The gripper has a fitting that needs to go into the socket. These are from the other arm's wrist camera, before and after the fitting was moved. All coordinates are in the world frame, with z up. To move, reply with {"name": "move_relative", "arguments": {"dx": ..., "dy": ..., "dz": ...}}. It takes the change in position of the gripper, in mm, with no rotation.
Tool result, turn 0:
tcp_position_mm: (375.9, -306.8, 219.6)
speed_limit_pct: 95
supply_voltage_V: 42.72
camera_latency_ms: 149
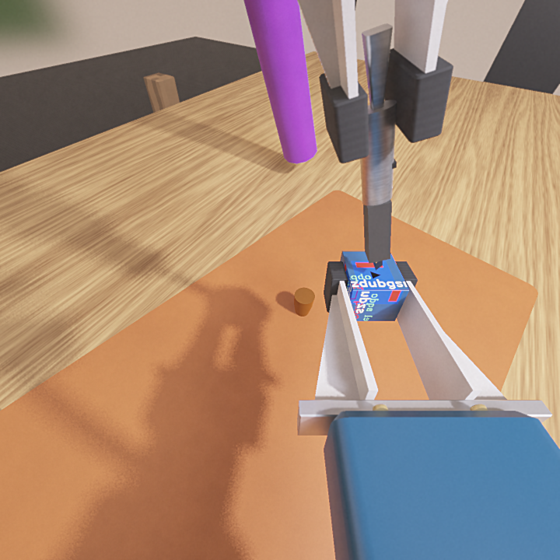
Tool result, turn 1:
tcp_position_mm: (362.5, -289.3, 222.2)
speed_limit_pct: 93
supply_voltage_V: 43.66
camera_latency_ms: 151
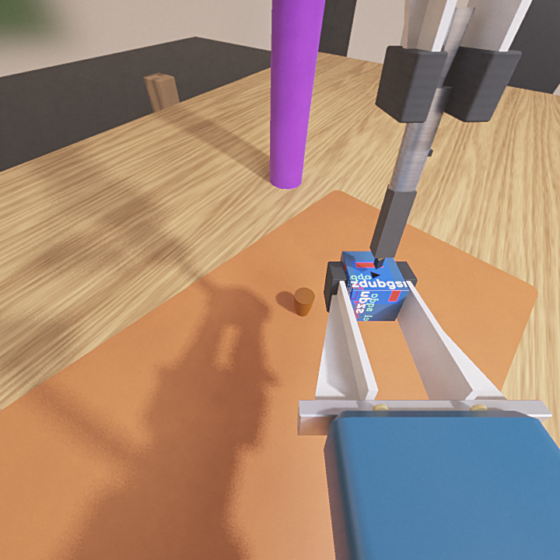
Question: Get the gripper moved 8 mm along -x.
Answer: {"name": "move_relative", "arguments": {"dx": -8.0, "dy": 0.0, "dz": 0.0}}
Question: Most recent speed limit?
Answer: 93%
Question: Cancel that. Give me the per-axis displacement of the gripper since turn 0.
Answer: (-13.4, 17.5, 2.6)
